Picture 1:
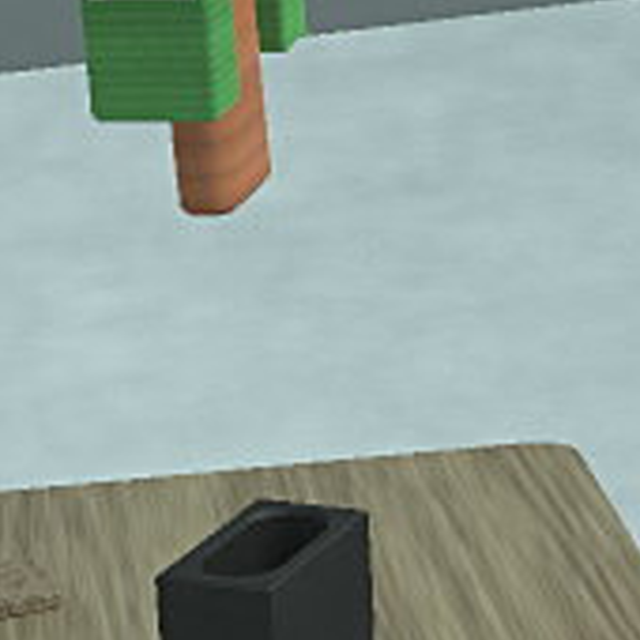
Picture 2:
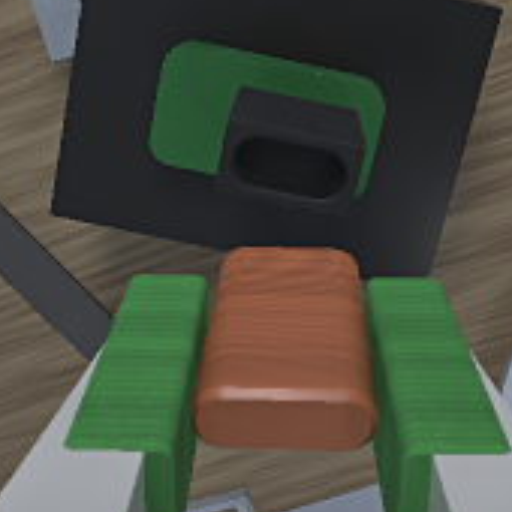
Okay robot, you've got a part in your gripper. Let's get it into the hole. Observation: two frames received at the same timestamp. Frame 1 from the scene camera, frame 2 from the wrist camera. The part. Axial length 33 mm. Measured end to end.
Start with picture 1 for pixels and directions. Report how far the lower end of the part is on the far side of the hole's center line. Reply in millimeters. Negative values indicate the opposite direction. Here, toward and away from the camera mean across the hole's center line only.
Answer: -1
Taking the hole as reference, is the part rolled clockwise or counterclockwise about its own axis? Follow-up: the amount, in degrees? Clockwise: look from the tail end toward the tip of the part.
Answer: 11° counterclockwise
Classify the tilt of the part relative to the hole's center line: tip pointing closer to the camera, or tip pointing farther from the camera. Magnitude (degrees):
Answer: 1° closer
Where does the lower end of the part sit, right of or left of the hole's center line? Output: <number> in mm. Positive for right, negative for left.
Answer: -2
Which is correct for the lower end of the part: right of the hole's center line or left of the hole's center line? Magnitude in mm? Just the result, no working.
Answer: 2 mm left
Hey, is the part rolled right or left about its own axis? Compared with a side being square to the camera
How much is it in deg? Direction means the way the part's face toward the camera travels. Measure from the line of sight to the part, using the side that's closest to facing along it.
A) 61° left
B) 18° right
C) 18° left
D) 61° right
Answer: C
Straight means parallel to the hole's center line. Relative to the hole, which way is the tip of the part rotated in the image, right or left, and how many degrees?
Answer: Right, 2 degrees
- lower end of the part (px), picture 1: (227, 195)
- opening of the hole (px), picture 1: (263, 541)
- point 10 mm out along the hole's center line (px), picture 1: (258, 457)
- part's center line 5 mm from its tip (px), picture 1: (222, 151)
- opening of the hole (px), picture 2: (289, 169)
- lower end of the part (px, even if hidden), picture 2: (290, 269)
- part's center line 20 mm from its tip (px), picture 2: (286, 351)
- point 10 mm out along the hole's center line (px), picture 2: (288, 187)
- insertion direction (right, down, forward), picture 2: [0.02, -0.24, 0.97]
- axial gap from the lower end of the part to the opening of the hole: 40 mm
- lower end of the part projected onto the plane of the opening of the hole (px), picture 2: (294, 176)
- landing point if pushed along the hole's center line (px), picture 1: (249, 543)
